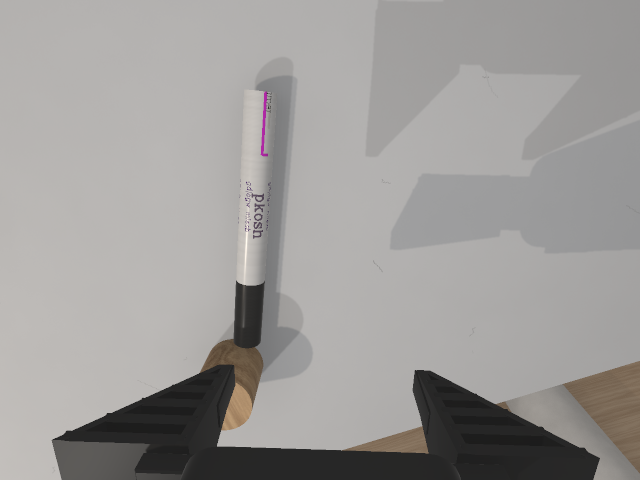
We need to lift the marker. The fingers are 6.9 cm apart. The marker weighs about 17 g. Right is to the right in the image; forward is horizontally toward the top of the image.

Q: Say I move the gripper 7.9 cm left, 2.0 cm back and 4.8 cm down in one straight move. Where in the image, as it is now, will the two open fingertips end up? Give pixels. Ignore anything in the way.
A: (110, 345) and (240, 349)

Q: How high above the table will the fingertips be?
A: 3.5 cm

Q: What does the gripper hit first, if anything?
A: Nothing

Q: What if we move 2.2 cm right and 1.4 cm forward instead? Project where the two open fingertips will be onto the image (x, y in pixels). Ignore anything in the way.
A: (289, 344) and (474, 349)

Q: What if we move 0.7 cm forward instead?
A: (233, 359) and (414, 364)
